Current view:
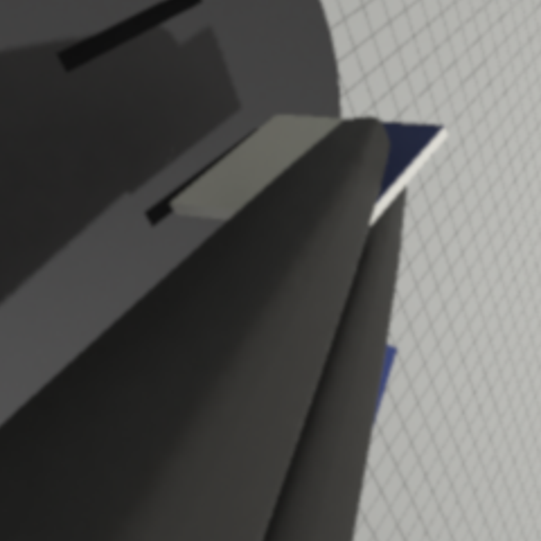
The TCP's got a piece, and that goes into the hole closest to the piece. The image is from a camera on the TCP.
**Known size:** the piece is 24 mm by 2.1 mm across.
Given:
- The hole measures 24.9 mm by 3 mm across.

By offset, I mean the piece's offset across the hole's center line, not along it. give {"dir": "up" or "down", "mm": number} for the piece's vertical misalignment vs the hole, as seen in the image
{"dir": "up", "mm": 2.4}
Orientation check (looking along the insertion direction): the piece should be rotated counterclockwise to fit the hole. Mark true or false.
False
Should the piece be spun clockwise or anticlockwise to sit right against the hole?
clockwise
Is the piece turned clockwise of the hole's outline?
No.
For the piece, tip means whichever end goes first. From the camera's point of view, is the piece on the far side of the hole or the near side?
The near side
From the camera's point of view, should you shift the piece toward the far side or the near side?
The far side
